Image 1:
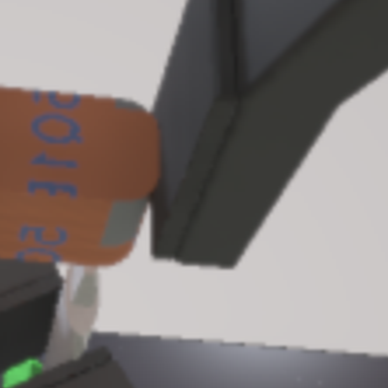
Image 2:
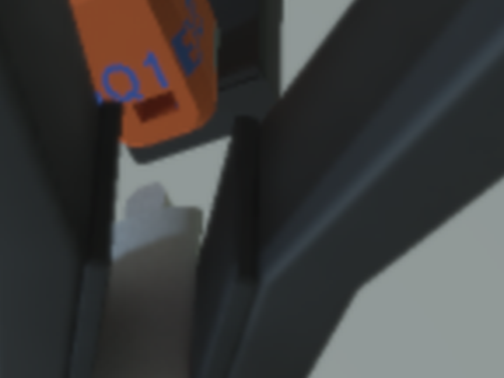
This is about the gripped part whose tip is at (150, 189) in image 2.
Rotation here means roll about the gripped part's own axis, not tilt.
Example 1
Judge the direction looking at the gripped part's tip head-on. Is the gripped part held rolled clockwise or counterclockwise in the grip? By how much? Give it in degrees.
31.3° clockwise
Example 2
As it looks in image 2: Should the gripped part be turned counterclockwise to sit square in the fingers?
no
